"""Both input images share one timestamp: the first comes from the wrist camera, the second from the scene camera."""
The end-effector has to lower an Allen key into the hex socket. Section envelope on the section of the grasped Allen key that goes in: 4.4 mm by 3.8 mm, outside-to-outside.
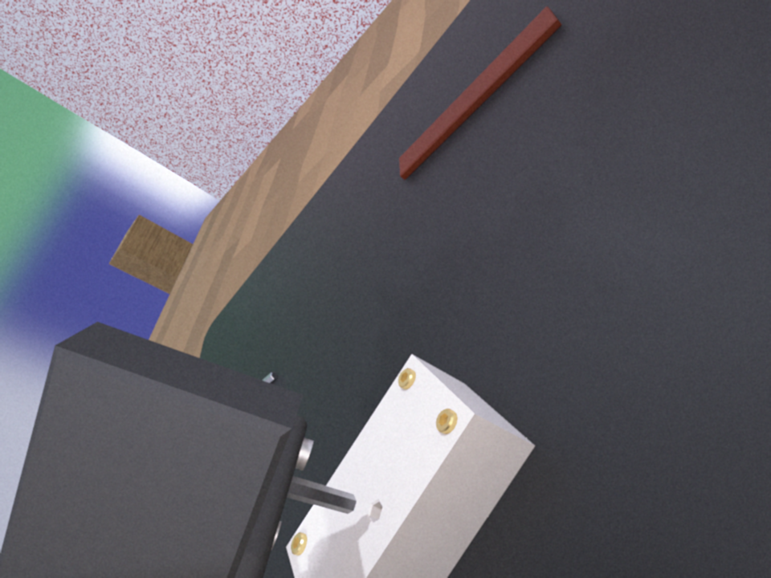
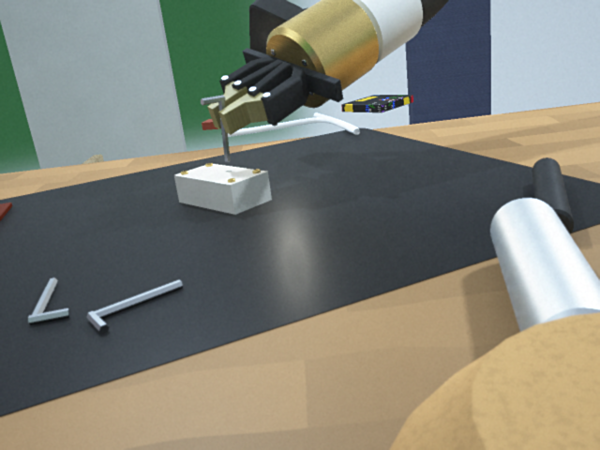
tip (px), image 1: (351, 504)
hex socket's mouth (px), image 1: (374, 511)
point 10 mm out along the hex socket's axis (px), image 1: (340, 498)
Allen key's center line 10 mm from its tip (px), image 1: (314, 493)
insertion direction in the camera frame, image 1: [0.76, 0.47, 0.45]
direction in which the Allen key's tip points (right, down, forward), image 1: [0.78, 0.42, 0.47]
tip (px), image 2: (227, 161)
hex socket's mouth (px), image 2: (228, 171)
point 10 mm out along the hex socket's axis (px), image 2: (226, 157)
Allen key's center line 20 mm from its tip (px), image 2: (224, 133)
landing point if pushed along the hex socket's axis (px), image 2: (229, 170)
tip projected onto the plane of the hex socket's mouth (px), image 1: (375, 513)
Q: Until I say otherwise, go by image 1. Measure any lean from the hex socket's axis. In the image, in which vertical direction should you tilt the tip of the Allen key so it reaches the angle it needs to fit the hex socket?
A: Down
